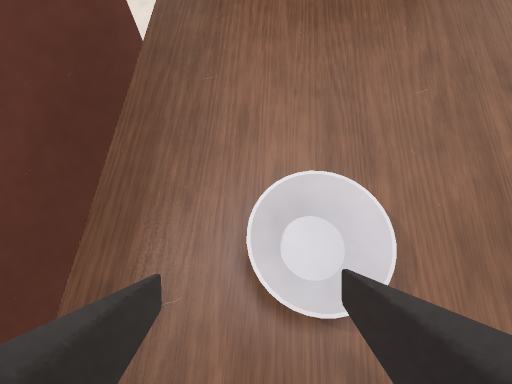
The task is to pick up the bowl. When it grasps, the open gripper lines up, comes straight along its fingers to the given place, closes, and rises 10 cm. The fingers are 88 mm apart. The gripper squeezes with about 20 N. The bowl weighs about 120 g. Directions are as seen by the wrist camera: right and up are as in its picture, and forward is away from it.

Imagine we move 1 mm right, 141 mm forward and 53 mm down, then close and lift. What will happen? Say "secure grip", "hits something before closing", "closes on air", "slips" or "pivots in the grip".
hits something before closing

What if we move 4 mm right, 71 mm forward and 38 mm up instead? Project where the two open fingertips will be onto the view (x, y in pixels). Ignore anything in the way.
[198, 205] and [318, 202]

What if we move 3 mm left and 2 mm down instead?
[155, 295] and [335, 290]
